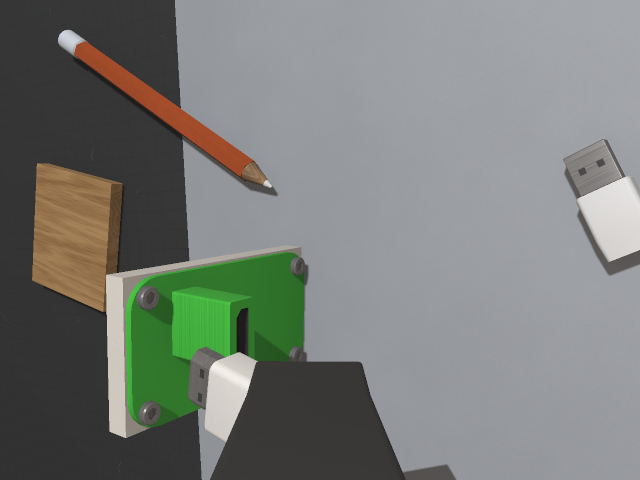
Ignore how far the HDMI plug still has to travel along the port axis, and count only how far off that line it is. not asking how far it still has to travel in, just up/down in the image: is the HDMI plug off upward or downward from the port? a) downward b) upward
a
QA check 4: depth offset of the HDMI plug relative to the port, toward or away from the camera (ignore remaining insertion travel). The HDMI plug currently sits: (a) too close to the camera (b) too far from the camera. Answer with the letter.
a
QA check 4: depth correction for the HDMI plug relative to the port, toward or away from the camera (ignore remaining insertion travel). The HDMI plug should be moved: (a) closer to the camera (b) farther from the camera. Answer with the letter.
b
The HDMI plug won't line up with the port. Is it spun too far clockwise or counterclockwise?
It's spun 3° too far counterclockwise.
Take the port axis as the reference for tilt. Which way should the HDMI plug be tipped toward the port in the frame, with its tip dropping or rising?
dropping
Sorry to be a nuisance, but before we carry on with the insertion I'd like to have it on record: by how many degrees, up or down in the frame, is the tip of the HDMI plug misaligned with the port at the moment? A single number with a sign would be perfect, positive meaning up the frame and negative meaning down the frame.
+10°
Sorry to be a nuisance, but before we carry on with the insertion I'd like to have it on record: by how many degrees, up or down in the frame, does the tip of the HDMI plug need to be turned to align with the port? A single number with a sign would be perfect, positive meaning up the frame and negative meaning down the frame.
-10°
